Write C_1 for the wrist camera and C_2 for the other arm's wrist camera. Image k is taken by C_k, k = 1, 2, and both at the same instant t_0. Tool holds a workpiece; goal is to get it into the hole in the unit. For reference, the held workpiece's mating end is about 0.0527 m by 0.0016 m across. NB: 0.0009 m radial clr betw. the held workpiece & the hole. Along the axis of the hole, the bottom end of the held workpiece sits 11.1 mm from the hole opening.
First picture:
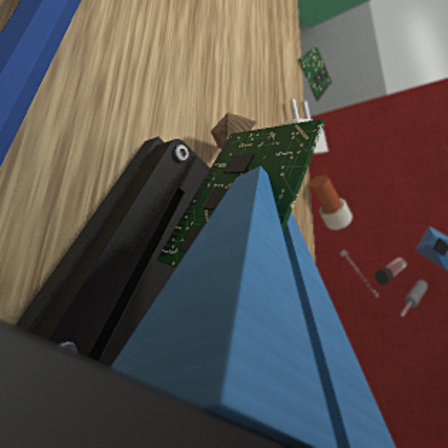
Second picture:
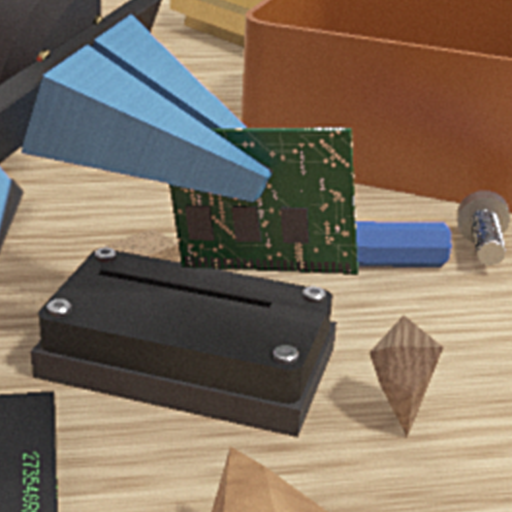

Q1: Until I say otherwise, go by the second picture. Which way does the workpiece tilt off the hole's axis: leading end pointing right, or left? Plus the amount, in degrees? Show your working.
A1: Leading end at (267, 270)
30 mm back along its center line: (257, 173)
If it were straight, that would be at (273, 174)
The difference has a component of 16.0 px left
At about 3.68 px/mm, that's 16.0 / 3.68 = 4.3 mm
Its back end leans asin(4.3 / 30) = 8° that way, so its leading end points right
Answer: right, 8°
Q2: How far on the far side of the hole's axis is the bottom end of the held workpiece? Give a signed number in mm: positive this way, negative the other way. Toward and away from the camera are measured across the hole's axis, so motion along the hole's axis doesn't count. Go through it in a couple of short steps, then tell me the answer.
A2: The second picture: leading end at (267, 270), hole at (182, 287)
The first picture: leading end at (199, 189), hole at (145, 260)
Let g be the gap along the axis, d the offset away from the second picture's camera, and s the offset to the right in the second picture
s ≈ 24.8 mm
In the second picture it looks 5.2 mm out along the axis: 0.86 g + 0.52 d - 0.03 s = 5.2
In the first picture it looks 15.1 mm out along the axis: 0.56 g - 0.82 d + 0.12 s = 15.1
Solving: g = 11.2 mm, d = -7.1 mm
Answer: -7.1
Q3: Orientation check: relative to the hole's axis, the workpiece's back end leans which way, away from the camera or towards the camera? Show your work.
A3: Leading end at (267, 270)
30 mm back along its center line: (257, 173)
If it were straight, that would be at (273, 174)
The difference has a component of 2.3 px away from the camera
At about 1.55 px/mm, that's 2.3 / 1.55 = 1.5 mm
Its back end leans asin(1.5 / 30) = 3° that way, so its leading end points towards the camera
Answer: away
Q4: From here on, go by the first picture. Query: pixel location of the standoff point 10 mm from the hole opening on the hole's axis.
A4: (164, 260)
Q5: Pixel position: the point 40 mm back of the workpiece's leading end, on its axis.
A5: (289, 190)
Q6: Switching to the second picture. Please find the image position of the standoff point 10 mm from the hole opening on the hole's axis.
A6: (183, 258)
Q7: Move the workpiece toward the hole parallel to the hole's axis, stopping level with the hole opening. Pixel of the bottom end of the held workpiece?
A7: (265, 303)
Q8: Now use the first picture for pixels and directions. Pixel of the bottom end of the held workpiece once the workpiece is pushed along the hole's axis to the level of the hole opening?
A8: (179, 192)
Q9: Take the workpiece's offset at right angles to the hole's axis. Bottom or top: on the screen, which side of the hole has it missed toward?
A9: top
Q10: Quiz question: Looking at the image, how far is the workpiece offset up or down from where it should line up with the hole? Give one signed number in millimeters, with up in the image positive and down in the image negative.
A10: +21.4 mm
